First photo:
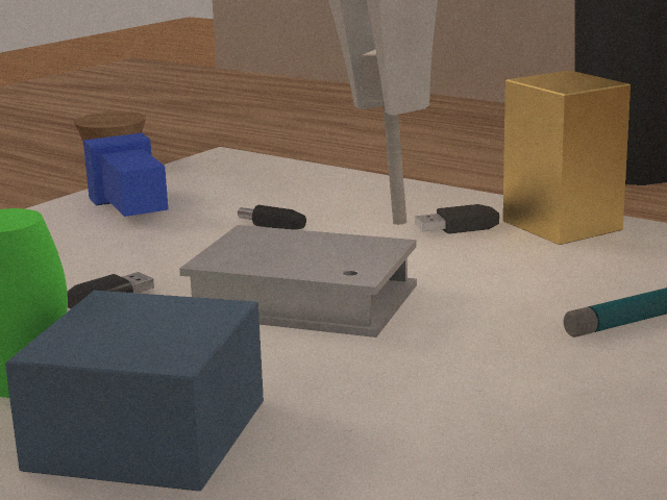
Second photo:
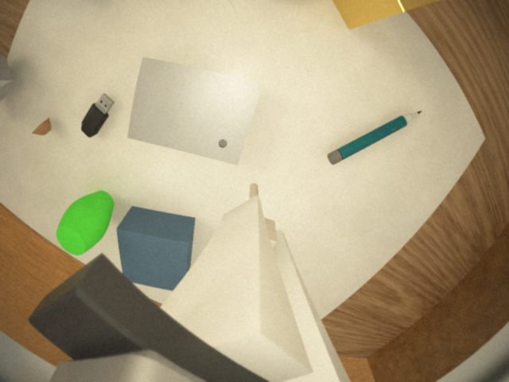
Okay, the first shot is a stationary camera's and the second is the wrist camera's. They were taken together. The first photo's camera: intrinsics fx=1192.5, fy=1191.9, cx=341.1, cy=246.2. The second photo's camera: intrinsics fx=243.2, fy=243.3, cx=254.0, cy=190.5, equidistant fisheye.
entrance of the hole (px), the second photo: [222, 143]
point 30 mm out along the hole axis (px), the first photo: [348, 200]
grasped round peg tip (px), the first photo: [399, 222]
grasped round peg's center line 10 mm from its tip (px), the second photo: [253, 193]
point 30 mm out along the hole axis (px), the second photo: [219, 157]
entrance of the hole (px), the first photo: [350, 272]
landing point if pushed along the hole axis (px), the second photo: [251, 171]
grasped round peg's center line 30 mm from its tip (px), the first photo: [393, 143]
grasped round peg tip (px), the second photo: [253, 187]

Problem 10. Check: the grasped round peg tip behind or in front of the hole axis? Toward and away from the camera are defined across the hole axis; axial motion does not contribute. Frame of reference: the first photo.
in front

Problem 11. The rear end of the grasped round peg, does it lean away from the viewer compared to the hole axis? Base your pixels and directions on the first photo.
yes

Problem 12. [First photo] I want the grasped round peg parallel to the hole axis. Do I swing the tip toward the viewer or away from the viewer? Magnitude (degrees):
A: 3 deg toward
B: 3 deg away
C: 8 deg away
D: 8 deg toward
B
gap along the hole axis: 27.1 mm

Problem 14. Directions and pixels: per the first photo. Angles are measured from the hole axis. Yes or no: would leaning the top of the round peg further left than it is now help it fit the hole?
no

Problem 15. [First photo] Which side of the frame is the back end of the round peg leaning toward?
Left
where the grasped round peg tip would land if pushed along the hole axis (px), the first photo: [400, 291]
